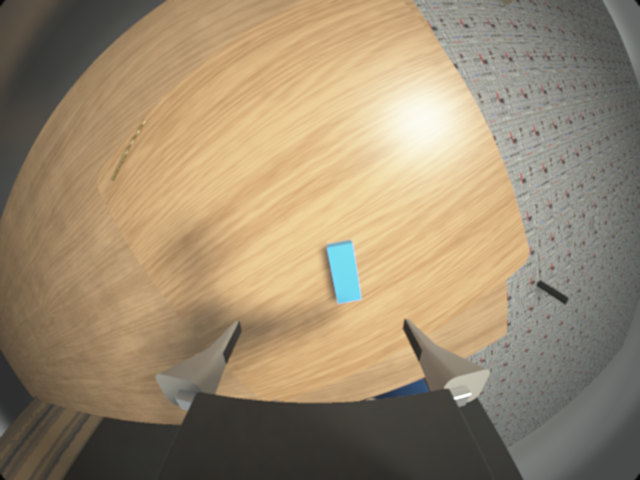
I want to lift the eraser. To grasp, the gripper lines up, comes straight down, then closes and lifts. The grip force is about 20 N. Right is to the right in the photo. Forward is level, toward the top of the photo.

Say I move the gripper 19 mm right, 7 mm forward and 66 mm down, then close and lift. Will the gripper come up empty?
Yes
